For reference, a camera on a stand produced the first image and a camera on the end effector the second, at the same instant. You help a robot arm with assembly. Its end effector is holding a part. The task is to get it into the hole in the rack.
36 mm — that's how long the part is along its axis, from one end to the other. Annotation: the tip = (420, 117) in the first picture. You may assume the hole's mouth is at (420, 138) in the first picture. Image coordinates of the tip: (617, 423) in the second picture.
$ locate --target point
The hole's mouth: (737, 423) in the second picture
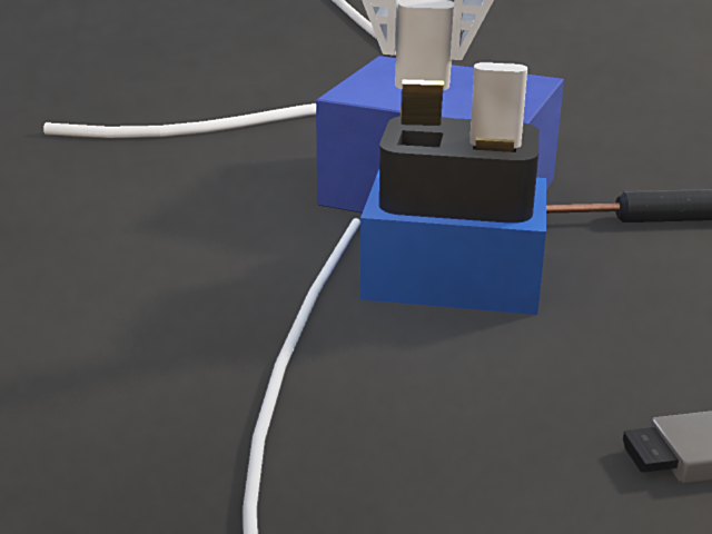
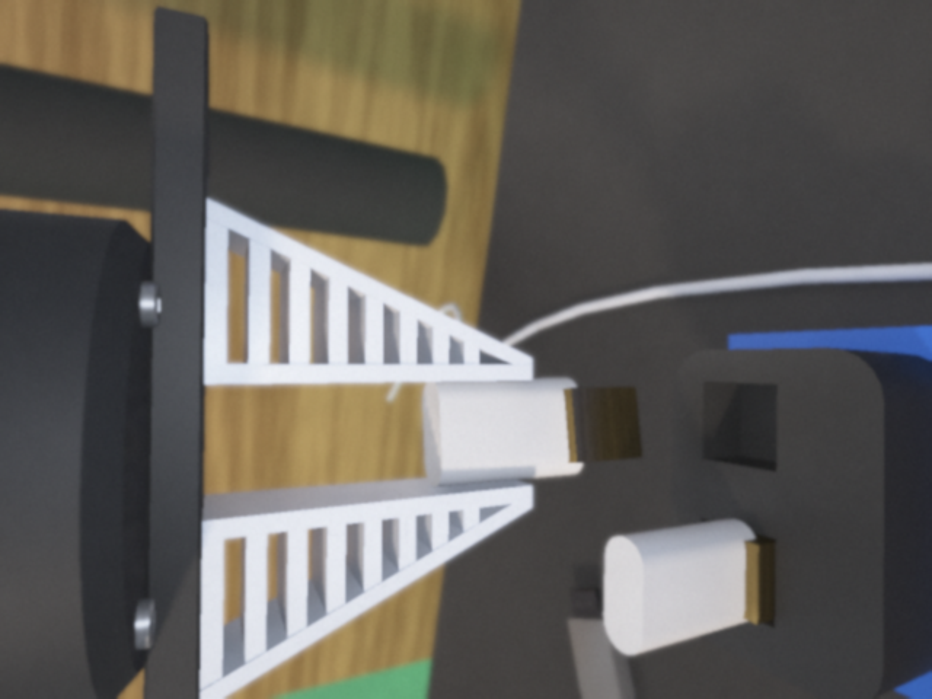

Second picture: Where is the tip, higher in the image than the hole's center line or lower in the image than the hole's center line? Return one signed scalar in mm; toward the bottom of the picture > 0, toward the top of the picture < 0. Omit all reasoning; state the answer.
-0.7
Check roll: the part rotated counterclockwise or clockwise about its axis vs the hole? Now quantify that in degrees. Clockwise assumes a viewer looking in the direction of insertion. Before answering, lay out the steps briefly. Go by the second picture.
Across its tip, its midline runs from (614, 391) to (620, 455)
Matched to the hole, that would run from (617, 391) to (617, 454)
So it's rolled about 8° counterclockwise
Final answer: counterclockwise, 8 degrees
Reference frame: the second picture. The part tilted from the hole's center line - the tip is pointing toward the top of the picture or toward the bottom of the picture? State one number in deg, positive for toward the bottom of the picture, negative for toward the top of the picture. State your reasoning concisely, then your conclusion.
Tip at (617, 423)
30 mm back along its center line: (465, 430)
If it were straight, that would be at (472, 427)
The difference has a component of 3.4 px toward the bottom of the picture
At about 6.46 px/mm, that's 3.4 / 6.46 = 0.5 mm
Its tail end leans asin(0.5 / 30) = 1° that way, so its tip points toward the top of the picture
Final answer: -1
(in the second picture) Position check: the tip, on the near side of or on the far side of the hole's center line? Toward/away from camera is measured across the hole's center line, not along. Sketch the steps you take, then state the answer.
The second picture: tip at (617, 423), hole at (737, 423)
The first picture: tip at (420, 117), hole at (420, 138)
Let g be the gap along the axis, d the offset away from the second picture's camera, and s the offset downward in the second picture
s ≈ -0.7 mm
In the second picture it looks 19.4 mm out along the axis: 0.59 g + 0.81 d = 19.4
In the first picture it looks 6.5 mm out along the axis: 0.94 g - 0.35 d + 0.01 s = 6.5
Solving: g = 12.5 mm, d = 14.9 mm
Final answer: far side
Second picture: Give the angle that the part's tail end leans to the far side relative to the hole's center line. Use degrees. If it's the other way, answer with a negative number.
5
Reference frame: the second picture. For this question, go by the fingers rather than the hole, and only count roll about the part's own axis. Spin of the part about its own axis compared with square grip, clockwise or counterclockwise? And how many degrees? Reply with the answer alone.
counterclockwise, 8 degrees
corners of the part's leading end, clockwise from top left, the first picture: (401, 109), (438, 110), (439, 125), (401, 124)
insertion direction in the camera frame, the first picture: [0.00, 0.88, 0.47]
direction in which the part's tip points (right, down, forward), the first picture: [-0.02, 0.84, 0.54]
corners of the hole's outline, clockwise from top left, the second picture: (703, 381), (777, 384), (776, 472), (702, 458)
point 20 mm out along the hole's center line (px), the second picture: (651, 426)
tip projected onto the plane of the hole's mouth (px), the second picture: (667, 421)
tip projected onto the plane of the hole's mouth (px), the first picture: (418, 155)
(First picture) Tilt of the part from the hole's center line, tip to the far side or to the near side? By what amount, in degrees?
far side, 5 degrees
